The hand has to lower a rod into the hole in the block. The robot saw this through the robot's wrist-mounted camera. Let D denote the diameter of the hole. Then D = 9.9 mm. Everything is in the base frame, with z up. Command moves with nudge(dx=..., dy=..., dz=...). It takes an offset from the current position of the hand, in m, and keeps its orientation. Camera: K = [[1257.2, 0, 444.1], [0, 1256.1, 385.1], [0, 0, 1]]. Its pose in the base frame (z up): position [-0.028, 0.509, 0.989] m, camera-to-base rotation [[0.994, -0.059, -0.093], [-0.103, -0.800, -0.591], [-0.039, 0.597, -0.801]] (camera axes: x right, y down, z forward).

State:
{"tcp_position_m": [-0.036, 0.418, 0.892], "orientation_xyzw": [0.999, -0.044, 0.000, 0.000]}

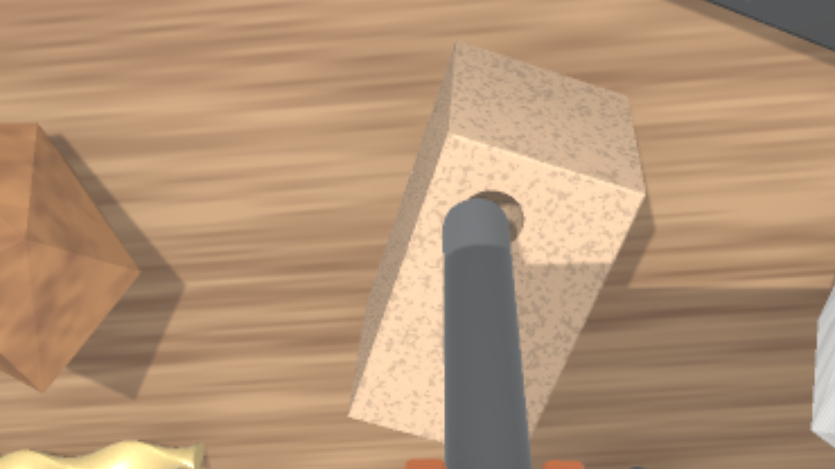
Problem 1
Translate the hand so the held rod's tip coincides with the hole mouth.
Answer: nudge(dx=0.002, dy=-0.003, dz=-0.007)

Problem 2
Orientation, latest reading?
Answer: [0.999, -0.044, 0.000, 0.000]

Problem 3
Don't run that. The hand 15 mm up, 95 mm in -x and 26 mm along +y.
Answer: nudge(dx=-0.095, dy=0.026, dz=0.015)
